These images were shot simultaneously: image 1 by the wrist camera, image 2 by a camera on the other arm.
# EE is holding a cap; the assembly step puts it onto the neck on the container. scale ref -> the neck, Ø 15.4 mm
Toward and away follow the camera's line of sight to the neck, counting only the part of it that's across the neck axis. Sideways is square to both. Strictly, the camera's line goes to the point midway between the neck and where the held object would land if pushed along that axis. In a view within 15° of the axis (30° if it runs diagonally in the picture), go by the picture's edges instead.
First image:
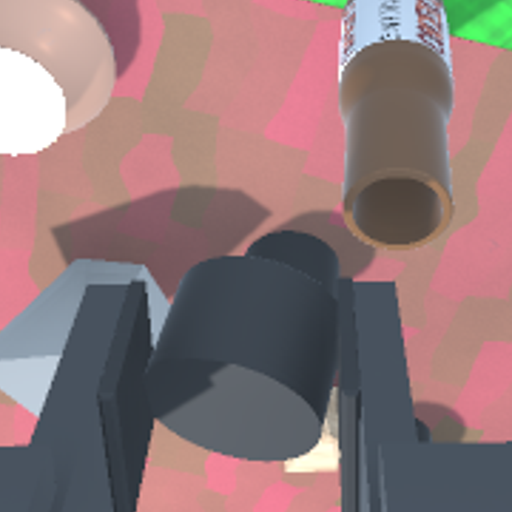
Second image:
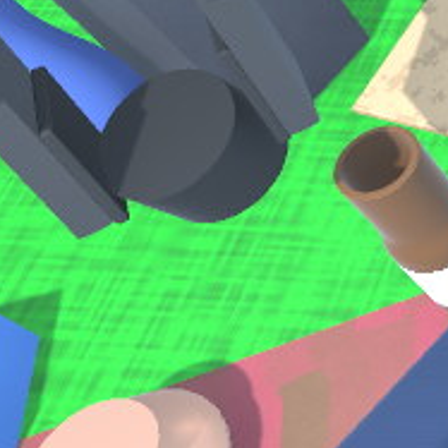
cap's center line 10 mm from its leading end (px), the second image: (186, 142)
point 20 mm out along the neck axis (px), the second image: (328, 107)
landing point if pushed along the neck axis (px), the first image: (275, 205)

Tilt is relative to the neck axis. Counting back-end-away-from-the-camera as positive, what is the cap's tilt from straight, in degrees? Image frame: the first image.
8 degrees

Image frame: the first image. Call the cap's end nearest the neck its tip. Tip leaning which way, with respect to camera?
Toward the camera.
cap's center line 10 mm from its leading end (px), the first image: (240, 377)

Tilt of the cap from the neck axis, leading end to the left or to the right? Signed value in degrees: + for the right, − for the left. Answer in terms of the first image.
+9

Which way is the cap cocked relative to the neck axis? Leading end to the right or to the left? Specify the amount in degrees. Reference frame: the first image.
9° right

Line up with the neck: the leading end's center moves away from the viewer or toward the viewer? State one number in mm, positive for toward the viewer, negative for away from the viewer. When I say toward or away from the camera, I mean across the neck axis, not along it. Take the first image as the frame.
0
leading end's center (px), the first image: (262, 309)
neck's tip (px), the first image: (397, 212)
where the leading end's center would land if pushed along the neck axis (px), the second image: (281, 210)
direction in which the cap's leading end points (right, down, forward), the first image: [0.23, -0.71, 0.67]
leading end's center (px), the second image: (226, 159)
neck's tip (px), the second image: (376, 161)

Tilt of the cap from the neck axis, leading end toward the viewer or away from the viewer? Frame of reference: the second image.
away
